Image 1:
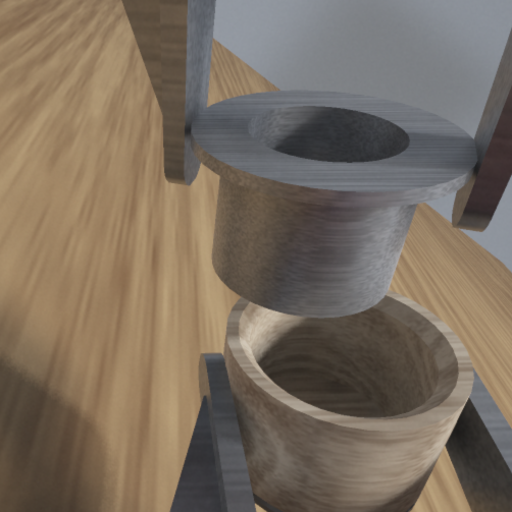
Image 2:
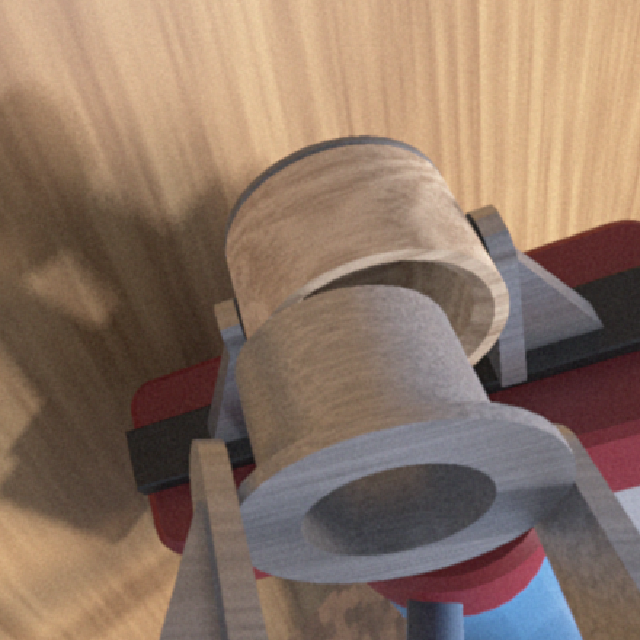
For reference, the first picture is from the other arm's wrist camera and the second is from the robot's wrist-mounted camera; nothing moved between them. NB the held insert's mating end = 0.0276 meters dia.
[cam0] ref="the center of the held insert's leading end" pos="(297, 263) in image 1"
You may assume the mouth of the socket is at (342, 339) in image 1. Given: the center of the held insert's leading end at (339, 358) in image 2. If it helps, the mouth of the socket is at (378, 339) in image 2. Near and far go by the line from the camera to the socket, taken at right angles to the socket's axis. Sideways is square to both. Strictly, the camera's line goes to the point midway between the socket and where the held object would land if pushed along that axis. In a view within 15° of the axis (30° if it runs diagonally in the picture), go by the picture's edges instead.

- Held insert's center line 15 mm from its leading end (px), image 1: (315, 179)
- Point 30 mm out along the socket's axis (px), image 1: (393, 160)
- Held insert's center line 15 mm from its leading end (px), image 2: (375, 456)
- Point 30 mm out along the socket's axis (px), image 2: (456, 531)
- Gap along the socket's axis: 8.1 mm
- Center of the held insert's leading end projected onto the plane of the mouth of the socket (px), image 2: (323, 313)
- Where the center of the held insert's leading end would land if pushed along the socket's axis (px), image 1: (289, 302)

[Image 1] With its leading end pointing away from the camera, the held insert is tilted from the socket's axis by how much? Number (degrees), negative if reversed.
0

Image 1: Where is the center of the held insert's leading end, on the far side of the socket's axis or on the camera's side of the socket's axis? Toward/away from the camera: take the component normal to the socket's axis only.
Far side

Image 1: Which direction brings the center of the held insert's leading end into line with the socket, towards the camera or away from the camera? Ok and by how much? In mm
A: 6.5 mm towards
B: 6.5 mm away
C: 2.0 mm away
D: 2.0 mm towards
A

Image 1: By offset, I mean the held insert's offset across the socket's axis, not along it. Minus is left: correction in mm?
9.2 mm

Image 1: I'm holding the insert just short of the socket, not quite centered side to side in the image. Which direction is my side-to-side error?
Leftward.
